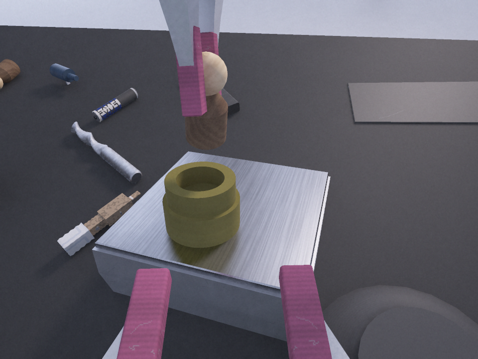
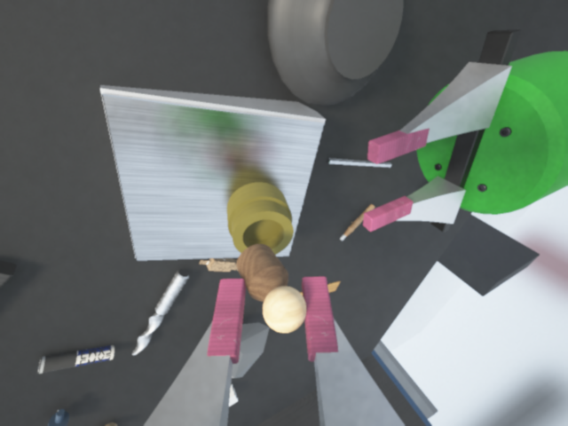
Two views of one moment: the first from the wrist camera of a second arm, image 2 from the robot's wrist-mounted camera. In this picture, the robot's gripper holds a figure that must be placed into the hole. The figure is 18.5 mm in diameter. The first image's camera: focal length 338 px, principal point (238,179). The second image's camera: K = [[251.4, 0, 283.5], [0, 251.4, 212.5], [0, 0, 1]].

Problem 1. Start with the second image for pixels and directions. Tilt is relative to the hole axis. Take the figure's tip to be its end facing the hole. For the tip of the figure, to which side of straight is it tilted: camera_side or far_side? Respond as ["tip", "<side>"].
["tip", "far_side"]
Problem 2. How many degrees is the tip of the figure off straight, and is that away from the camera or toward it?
5°, away from the camera
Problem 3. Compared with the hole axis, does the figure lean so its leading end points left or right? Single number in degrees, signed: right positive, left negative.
-15
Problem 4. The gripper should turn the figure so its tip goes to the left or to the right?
So the tip goes to the right.
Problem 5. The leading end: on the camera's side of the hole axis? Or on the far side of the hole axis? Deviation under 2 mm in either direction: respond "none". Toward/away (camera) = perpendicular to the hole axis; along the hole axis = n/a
camera's side
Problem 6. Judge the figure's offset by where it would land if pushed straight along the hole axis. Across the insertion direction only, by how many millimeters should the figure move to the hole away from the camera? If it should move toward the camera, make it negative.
+2.7 mm
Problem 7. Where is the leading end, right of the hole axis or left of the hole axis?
left
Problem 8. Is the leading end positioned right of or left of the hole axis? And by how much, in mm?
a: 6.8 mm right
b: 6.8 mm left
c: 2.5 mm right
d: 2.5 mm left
b
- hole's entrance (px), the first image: (200,178)
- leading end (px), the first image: (205,137)
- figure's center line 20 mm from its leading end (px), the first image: (206,99)
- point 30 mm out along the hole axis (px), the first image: (196,117)
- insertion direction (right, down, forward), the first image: [0.00, 0.86, 0.51]
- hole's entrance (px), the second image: (263,236)
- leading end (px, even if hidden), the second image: (255,259)
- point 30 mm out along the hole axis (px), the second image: (274,280)
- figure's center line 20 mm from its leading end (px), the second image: (272,288)
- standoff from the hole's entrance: 18.0 mm
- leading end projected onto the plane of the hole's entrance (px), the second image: (250,235)
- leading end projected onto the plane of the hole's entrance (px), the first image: (207,171)
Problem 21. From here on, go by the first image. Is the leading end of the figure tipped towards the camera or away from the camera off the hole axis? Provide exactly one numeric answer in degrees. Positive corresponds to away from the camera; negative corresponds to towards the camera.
15
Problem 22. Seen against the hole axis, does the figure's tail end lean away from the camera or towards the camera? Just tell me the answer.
towards
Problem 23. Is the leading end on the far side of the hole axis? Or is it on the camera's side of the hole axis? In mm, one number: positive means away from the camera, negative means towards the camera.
6.2
